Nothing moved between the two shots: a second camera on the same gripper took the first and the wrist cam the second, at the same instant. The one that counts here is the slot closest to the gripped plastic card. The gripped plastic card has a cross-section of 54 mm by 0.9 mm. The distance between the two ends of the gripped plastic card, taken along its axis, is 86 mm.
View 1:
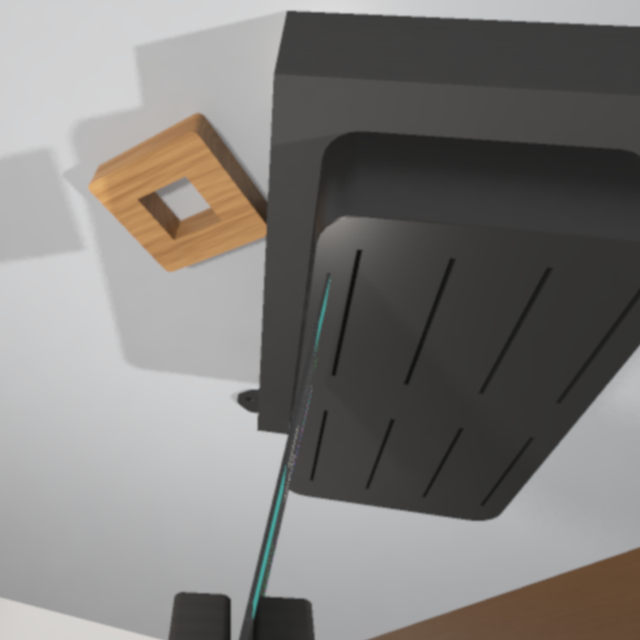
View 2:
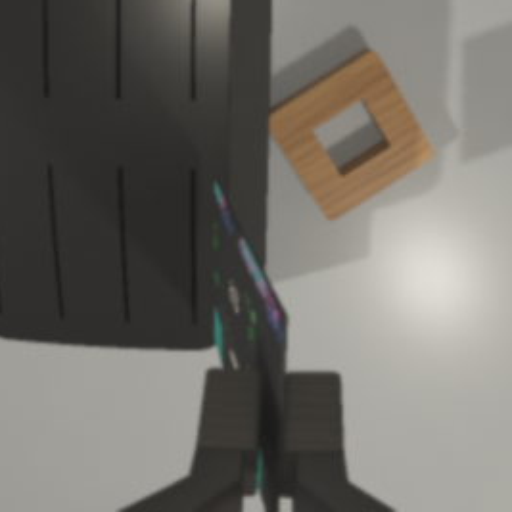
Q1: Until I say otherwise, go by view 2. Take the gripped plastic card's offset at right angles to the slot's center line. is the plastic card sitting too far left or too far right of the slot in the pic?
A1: too far right

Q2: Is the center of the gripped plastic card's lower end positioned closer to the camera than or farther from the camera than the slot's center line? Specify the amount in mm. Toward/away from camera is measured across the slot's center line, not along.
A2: farther, 1 mm

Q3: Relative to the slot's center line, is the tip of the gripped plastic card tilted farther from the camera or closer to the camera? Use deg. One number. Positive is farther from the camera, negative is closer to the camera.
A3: 3

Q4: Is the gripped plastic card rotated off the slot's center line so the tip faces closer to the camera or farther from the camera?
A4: farther

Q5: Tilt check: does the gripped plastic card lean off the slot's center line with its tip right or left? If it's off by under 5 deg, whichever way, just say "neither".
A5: left

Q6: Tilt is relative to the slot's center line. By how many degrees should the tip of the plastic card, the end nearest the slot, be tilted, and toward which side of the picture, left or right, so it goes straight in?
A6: 7° to the right
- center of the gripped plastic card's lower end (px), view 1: (318, 338)
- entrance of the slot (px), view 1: (344, 320)
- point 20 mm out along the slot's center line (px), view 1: (343, 380)
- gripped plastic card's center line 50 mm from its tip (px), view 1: (275, 523)
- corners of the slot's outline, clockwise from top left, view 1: (356, 251), (362, 252), (336, 374), (331, 373)
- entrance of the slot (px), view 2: (193, 251)
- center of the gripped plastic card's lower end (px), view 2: (216, 265)
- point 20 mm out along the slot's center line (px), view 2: (191, 279)
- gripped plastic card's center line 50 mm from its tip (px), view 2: (245, 348)
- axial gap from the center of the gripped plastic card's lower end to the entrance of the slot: 8 mm
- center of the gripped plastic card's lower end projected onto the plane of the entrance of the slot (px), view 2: (216, 253)
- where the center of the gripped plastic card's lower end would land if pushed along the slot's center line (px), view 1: (319, 315)
